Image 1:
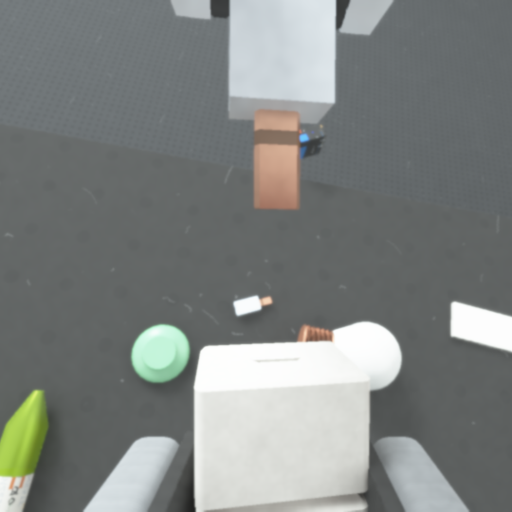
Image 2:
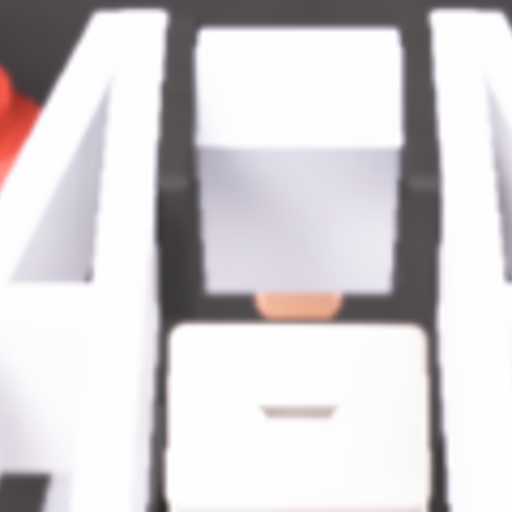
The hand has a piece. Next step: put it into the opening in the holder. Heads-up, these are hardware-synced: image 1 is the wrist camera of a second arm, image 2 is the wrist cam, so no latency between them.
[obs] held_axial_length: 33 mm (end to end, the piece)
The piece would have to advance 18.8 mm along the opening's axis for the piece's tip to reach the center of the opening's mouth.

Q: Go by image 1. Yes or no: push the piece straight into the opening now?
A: Yes. It's lined up and straight, so guide it straight in.
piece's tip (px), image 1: [277, 209]
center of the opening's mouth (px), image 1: [276, 359]
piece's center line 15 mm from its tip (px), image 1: [278, 85]
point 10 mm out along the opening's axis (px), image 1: [277, 280]
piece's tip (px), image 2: [298, 311]
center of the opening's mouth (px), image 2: [298, 411]
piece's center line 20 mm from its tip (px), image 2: [298, 185]
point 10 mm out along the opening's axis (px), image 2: [298, 360]
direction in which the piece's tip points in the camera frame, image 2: [0.00, 0.58, 0.81]
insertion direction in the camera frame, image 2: [0.00, 0.58, 0.81]
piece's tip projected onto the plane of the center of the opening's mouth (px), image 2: [298, 411]
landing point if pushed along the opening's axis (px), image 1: [276, 359]
